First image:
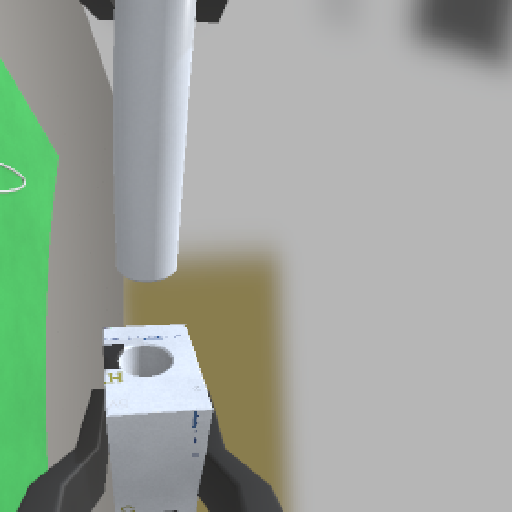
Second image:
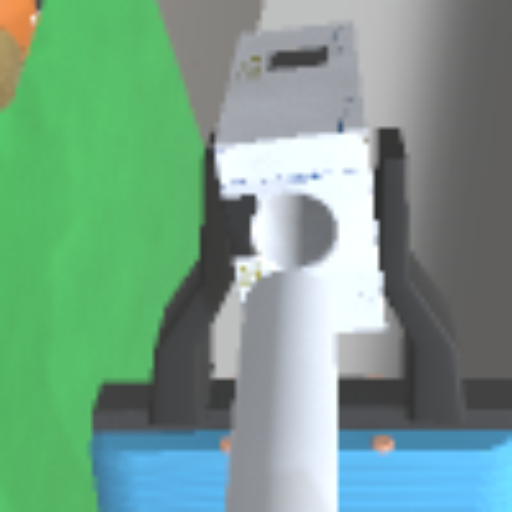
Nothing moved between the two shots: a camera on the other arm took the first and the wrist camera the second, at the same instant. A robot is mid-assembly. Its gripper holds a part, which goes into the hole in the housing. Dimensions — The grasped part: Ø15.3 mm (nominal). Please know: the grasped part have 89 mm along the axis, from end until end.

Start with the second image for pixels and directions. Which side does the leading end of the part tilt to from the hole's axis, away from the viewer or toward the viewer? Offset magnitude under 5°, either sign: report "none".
toward
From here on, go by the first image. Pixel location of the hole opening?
[145, 358]
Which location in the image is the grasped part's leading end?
[146, 269]
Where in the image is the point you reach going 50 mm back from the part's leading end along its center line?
[152, 70]
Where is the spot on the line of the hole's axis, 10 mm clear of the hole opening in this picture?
[145, 330]
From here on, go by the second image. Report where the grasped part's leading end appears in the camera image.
[290, 303]
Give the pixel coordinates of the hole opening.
[293, 232]
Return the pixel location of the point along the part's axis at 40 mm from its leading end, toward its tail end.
[282, 465]
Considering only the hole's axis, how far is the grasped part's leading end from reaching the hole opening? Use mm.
28.6 mm
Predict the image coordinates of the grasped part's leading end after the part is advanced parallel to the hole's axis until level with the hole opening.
[293, 232]
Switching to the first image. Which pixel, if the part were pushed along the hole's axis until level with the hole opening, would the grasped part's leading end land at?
[145, 358]
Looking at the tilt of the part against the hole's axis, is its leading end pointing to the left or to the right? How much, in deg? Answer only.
right, 1°
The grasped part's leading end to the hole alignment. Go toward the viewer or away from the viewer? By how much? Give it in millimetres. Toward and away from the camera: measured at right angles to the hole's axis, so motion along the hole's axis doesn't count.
0.0 mm
